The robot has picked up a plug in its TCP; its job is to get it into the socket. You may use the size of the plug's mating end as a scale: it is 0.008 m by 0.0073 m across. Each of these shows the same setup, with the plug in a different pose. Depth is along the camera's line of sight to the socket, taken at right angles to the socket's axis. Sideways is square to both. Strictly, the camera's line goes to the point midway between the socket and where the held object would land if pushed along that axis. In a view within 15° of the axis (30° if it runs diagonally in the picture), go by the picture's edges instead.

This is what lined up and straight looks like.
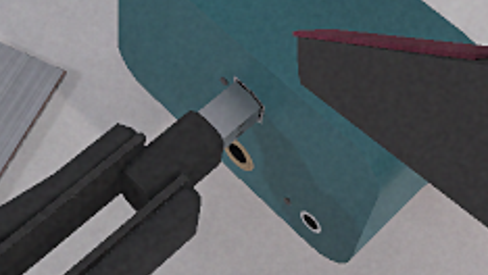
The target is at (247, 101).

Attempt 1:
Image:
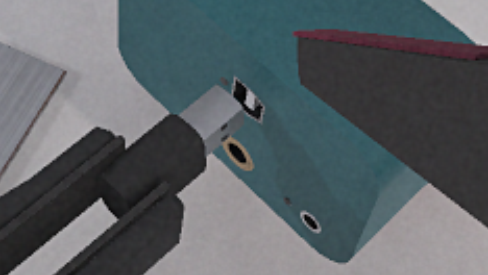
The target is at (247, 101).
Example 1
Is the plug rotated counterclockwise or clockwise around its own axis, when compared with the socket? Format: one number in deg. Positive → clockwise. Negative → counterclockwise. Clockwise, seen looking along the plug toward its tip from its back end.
-10.2
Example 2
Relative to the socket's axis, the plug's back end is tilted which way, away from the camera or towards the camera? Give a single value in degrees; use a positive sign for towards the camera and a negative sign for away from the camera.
0.0
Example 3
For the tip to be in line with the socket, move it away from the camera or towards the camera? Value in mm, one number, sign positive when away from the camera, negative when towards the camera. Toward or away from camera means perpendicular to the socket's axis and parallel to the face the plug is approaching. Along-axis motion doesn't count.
4.2
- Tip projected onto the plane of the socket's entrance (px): (249, 90)
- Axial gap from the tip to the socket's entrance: 5.4 mm

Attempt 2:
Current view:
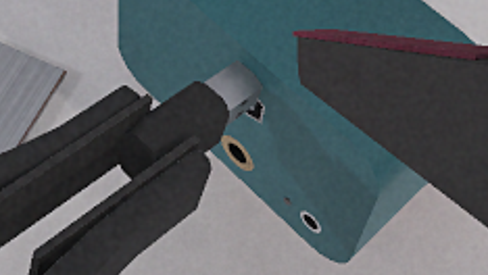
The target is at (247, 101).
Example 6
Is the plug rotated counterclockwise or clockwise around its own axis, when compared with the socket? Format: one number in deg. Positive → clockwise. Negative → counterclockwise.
-0.7
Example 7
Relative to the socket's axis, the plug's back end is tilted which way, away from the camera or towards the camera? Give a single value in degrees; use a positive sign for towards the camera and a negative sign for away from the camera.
12.9
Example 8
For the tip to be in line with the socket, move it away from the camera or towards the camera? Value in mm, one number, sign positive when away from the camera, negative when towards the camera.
7.1
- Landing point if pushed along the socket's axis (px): (250, 80)
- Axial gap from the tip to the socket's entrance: 1.0 mm

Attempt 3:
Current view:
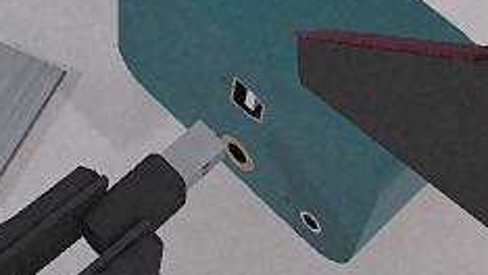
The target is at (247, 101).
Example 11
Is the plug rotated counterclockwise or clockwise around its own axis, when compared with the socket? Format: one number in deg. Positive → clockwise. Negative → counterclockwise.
1.2
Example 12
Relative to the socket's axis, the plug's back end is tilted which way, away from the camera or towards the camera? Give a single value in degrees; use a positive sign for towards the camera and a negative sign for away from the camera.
-3.1
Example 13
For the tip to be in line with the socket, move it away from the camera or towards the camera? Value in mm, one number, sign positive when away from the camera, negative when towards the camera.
0.4
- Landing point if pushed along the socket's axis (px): (252, 105)
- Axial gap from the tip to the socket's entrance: 11.6 mm

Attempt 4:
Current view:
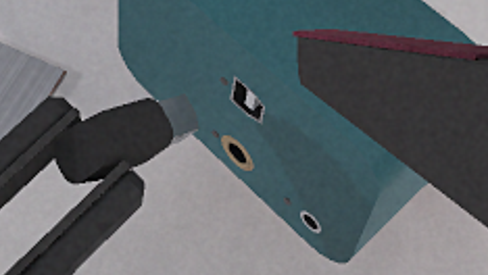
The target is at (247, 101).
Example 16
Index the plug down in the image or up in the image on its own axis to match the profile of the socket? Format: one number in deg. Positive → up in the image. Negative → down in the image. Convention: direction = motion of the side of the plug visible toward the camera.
19.8
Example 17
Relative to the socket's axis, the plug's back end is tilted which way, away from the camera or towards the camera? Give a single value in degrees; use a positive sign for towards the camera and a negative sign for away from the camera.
32.5
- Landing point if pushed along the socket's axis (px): (233, 75)
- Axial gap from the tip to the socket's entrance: 14.9 mm

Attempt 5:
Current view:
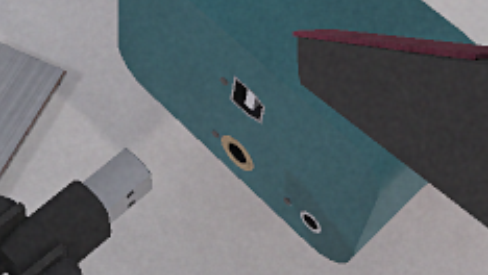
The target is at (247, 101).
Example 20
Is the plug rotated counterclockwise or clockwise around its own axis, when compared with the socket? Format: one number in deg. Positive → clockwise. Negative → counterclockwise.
-6.9
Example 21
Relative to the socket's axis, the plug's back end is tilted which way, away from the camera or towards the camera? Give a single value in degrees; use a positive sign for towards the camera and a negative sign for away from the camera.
-0.6
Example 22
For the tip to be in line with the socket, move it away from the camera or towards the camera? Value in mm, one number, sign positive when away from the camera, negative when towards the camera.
-1.1
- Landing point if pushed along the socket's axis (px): (235, 90)
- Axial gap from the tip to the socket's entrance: 26.9 mm

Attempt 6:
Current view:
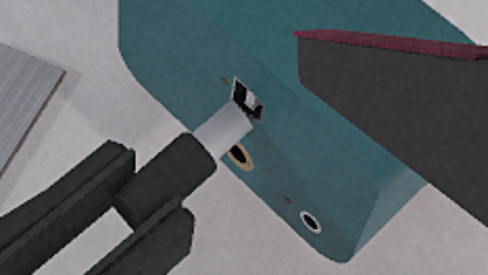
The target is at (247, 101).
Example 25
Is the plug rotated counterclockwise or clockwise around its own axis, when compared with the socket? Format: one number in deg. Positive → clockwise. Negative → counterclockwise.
19.6
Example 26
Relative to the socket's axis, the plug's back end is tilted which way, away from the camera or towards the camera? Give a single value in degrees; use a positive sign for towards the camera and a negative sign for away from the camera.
-5.3
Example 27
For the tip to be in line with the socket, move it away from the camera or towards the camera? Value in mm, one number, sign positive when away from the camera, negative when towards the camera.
-4.2
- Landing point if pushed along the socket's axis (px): (244, 111)
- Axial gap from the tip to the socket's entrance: 1.7 mm

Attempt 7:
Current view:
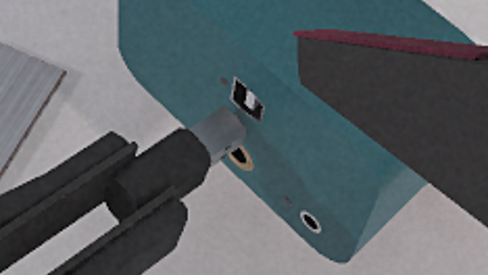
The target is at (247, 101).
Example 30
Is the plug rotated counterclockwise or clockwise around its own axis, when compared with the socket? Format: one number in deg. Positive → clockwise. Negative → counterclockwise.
2.8
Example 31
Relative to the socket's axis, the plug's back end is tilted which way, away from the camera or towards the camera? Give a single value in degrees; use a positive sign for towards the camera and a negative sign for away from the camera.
7.8
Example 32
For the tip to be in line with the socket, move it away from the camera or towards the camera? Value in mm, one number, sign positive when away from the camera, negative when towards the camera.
-7.9
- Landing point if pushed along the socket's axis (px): (241, 119)
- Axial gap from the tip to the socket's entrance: 2.7 mm
